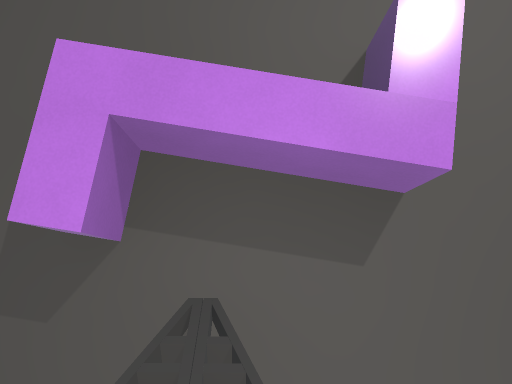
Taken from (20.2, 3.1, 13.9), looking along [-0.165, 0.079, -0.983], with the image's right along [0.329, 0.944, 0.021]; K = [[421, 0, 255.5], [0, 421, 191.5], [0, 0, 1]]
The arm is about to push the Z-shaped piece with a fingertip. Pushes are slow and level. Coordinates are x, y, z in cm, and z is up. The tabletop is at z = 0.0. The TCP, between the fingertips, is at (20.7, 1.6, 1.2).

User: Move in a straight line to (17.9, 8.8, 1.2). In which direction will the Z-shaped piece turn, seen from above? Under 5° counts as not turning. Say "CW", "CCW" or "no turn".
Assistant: CCW
